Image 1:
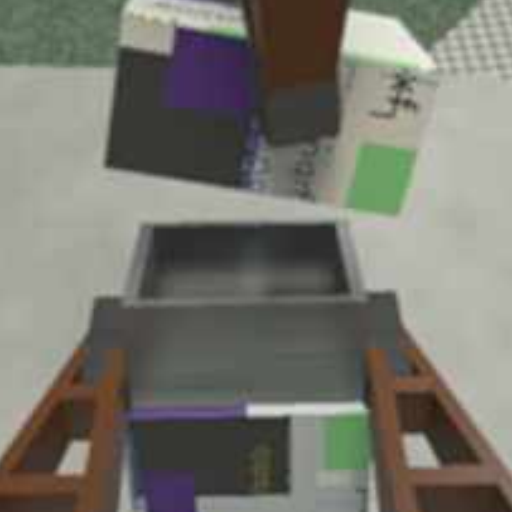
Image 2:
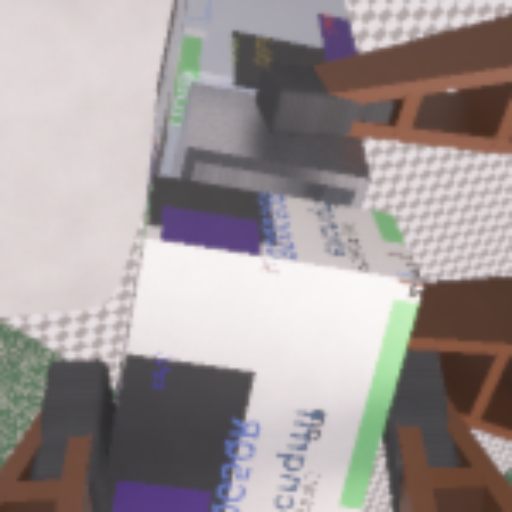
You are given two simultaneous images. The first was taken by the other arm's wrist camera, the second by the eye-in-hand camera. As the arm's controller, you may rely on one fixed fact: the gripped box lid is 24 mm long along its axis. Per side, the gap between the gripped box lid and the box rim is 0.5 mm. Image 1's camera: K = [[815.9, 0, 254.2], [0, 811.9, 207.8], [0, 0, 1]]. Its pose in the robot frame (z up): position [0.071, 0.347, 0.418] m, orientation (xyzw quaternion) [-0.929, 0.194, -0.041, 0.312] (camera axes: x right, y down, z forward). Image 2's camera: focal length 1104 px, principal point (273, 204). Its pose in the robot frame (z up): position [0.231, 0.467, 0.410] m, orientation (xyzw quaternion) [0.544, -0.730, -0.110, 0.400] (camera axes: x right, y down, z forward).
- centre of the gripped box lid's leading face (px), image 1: (250, 151)
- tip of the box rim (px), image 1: (244, 258)
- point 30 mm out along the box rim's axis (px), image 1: (239, 100)
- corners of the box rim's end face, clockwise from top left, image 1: (141, 222), (347, 217), (367, 300), (120, 306)
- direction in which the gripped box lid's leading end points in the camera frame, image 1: [-0.19, 0.89, 0.42]
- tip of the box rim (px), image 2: (252, 265)
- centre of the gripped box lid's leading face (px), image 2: (243, 334)
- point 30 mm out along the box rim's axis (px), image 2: (257, 390)
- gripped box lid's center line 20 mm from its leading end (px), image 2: (250, 405)
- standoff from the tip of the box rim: 2.00 cm
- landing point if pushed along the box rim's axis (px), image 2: (241, 255)
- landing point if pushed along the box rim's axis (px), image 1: (252, 251)
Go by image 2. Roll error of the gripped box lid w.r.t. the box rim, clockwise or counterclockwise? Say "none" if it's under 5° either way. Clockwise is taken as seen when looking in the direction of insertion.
none
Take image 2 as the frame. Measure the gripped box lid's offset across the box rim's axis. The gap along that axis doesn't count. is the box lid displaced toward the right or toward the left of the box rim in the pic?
toward the left
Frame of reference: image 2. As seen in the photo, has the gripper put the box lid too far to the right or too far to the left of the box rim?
It has put it too far to the left.
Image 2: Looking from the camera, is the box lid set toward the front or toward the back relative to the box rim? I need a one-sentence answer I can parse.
It is set toward the front.
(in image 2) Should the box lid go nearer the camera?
No
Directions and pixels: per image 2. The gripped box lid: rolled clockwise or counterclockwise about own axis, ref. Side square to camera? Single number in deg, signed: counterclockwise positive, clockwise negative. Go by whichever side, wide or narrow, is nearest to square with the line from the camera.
-15.4
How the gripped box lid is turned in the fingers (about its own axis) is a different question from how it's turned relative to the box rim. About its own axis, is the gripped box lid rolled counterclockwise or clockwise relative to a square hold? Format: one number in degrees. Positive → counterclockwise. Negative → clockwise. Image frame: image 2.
-12.5
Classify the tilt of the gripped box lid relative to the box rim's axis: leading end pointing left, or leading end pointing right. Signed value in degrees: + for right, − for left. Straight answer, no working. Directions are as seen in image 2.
-1.7
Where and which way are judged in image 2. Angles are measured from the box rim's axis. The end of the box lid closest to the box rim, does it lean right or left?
It leans left.
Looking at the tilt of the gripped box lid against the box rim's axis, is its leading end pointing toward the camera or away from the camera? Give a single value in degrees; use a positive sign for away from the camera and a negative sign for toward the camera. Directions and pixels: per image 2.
12.2
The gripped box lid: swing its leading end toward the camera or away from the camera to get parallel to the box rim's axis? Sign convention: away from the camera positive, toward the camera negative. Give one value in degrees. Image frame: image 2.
-12.2
